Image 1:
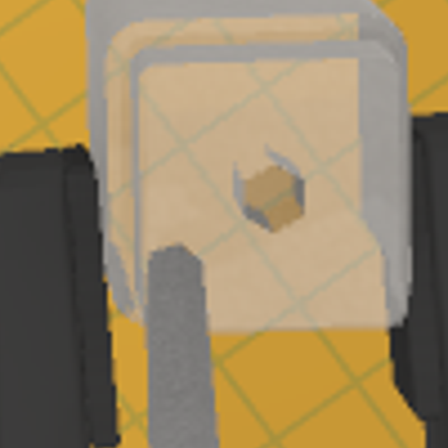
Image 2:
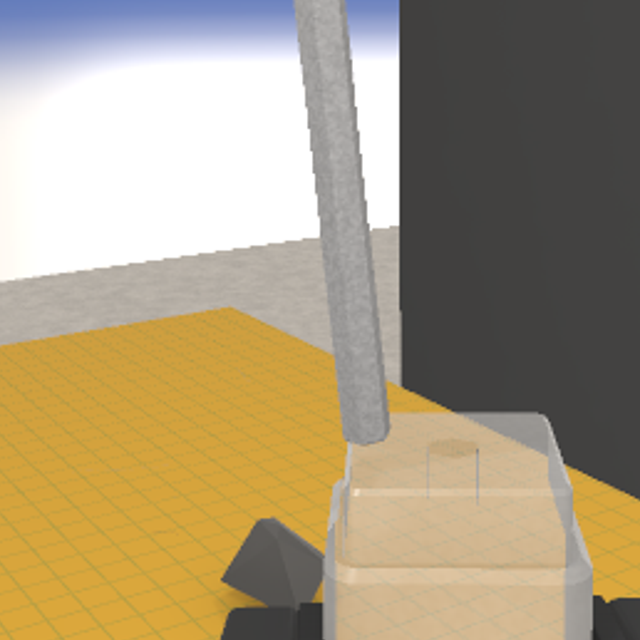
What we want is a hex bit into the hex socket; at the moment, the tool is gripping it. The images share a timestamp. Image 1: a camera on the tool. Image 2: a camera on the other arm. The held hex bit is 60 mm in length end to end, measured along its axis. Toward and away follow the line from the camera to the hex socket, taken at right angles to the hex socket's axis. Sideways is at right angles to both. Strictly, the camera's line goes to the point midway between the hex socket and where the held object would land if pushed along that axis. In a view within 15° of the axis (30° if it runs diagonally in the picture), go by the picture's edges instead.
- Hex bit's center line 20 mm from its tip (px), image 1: (182, 417)
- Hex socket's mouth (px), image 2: (453, 447)

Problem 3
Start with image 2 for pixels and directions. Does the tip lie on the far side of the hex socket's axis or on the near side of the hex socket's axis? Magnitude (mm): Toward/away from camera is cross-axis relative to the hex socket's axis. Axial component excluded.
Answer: Near side, 3.6 mm
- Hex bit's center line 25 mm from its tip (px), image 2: (331, 104)
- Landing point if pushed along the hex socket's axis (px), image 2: (367, 464)

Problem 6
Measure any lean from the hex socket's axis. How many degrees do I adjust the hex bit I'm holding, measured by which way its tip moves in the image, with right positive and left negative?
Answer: -5°

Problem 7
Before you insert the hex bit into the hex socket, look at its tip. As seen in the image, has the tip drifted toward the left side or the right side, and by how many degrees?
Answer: The right side, 5 degrees

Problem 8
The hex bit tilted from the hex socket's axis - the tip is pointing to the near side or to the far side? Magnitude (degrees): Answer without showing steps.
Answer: Far side, 4°

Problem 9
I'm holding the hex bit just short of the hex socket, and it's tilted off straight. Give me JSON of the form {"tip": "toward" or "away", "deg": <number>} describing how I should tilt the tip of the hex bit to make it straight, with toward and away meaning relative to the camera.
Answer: {"tip": "toward", "deg": 4}
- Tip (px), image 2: (367, 436)

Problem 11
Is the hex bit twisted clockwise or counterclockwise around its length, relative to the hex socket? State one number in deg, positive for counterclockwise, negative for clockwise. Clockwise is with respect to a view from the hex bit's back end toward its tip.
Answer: -12

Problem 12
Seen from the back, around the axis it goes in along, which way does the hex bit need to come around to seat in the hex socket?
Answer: Counterclockwise
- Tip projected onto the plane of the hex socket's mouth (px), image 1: (169, 258)
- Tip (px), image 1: (173, 270)
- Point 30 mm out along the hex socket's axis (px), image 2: (453, 57)
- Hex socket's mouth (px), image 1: (274, 198)
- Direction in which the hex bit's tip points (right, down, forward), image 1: [0.07, -0.13, 0.99]
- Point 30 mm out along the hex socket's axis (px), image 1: (370, 374)

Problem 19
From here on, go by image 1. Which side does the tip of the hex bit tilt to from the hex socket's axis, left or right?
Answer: Right

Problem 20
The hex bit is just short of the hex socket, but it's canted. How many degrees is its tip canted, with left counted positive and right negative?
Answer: -6°

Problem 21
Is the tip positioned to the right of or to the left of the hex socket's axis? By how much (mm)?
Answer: Left, 7.4 mm

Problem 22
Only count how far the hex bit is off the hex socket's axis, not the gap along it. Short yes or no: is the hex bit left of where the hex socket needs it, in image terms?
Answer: Yes

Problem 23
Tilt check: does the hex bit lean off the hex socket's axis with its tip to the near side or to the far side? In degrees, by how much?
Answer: Near side, 2°

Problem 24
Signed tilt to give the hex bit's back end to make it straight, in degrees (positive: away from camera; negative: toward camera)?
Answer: -2°
